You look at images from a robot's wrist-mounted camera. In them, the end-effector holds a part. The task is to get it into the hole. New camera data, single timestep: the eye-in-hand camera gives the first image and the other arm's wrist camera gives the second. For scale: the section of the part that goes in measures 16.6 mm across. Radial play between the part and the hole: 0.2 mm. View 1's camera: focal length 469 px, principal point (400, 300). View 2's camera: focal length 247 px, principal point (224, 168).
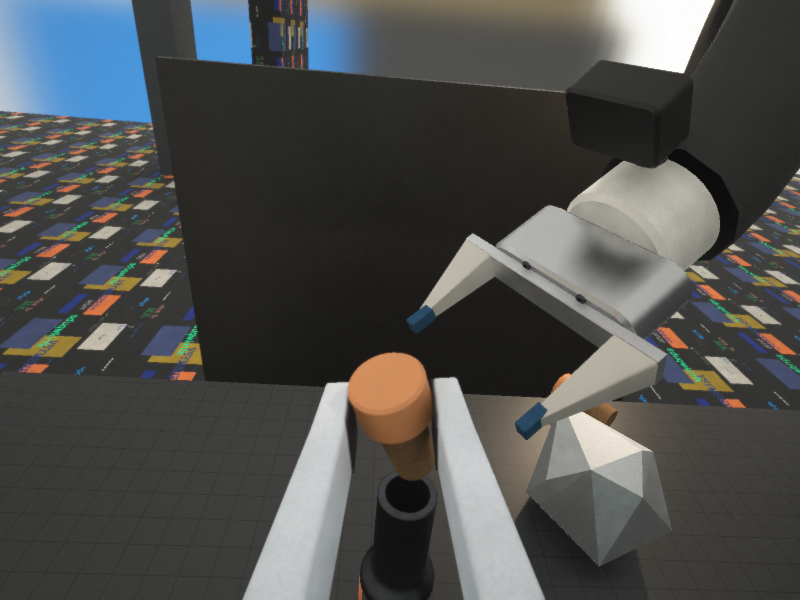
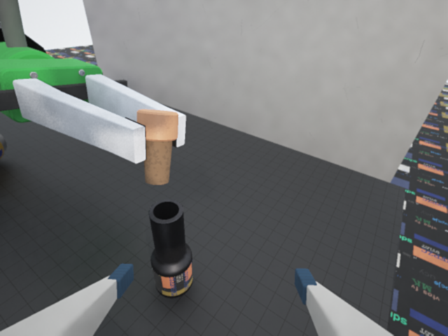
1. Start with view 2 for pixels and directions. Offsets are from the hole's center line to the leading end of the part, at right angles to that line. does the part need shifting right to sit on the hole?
yes

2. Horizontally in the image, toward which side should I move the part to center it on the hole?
The right.

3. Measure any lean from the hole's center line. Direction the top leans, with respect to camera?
Away from the camera.

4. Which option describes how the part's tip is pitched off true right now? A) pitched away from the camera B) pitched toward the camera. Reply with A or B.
B

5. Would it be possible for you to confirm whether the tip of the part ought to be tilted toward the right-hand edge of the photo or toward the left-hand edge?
It ought to be tilted toward the right-hand edge.

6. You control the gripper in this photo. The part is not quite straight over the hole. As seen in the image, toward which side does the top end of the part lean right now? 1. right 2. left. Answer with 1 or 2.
1

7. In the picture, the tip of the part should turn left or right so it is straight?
right

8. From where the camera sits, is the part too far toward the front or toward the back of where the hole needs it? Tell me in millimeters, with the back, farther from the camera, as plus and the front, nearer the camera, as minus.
+3.8 mm

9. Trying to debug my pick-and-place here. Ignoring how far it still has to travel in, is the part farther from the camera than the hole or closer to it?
Farther
